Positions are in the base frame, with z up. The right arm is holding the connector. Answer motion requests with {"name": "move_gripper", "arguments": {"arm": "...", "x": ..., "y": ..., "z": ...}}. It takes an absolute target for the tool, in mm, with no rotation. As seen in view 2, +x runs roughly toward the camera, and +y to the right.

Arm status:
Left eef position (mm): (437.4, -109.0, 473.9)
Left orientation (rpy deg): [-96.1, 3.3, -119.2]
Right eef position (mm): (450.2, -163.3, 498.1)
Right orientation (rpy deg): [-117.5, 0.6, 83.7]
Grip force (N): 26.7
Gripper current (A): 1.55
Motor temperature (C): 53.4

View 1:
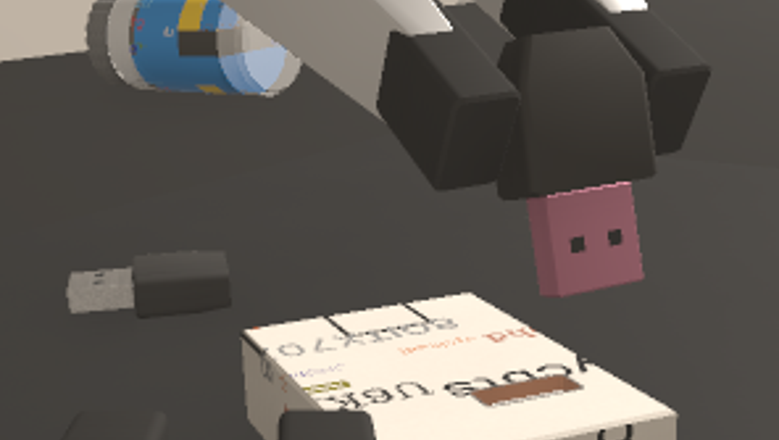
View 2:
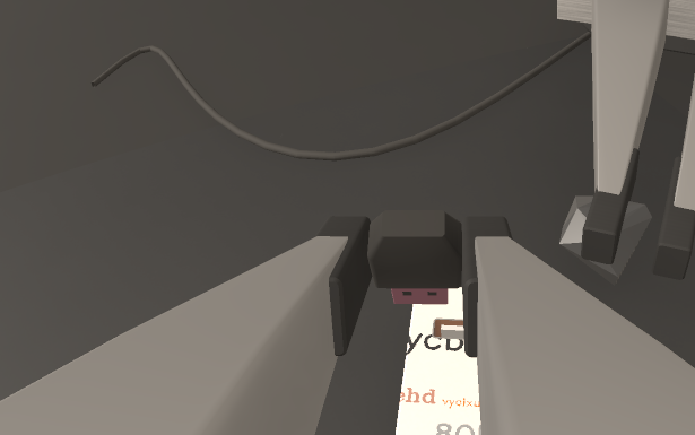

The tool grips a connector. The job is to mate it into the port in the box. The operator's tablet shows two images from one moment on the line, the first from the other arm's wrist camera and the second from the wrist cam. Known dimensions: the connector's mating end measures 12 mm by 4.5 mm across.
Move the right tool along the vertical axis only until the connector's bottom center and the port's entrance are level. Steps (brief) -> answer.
Now at (450.2, -163.3, 498.1)
Move by (0.0, 0.0, -11.5)
x: 450.2 + 0.0 = 450.2
y: -163.3 + 0.0 = -163.3
z: 498.1 - 11.5 = 486.6
So: {"name": "move_gripper", "arguments": {"arm": "right", "x": 450.2, "y": -163.3, "z": 486.6}}
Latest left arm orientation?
[-96.1, 3.3, -119.2]
